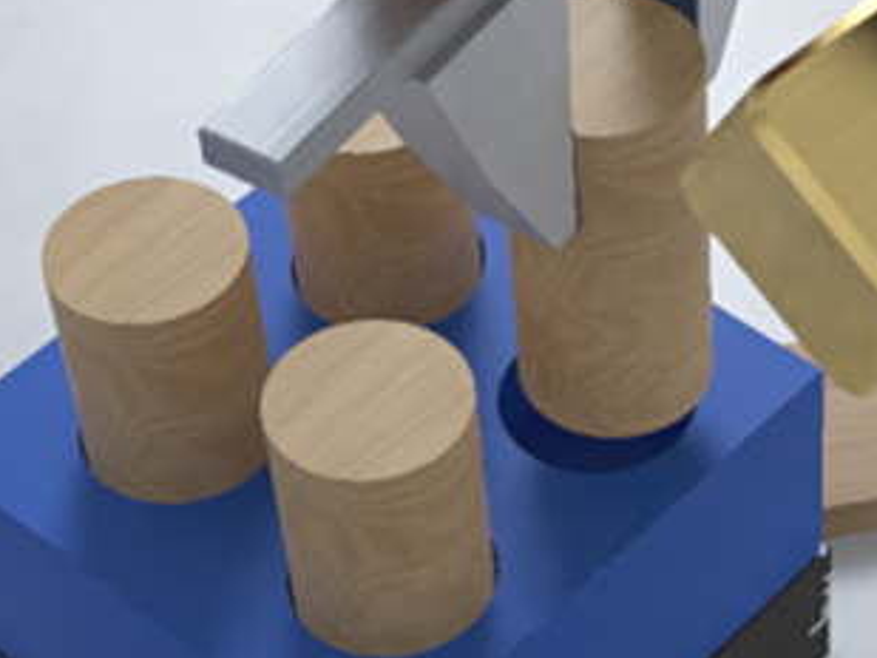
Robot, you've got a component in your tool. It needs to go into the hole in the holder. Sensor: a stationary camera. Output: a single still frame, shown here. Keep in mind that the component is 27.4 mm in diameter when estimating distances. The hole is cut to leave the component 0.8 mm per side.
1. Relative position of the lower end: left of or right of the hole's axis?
Right
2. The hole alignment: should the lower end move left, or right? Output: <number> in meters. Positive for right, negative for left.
-0.0030
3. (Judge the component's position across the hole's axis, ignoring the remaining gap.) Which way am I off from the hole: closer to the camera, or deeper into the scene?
Closer to the camera.
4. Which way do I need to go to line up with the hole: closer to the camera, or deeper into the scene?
Deeper into the scene.
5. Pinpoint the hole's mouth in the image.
[597, 396]
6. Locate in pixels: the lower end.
[616, 363]
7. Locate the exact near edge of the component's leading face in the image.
[620, 436]
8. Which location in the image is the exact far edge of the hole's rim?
[593, 322]
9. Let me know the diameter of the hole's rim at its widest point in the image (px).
201
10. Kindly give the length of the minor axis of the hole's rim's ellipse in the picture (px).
150
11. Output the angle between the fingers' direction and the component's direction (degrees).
0
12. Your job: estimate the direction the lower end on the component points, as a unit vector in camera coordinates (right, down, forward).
[-0.03, 0.67, 0.75]
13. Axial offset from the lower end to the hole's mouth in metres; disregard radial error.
0.0098 m
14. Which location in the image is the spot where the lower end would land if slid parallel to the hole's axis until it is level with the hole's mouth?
[618, 408]
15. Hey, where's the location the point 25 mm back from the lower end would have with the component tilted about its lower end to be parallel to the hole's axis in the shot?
[609, 241]
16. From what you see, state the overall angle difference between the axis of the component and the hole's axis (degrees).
0
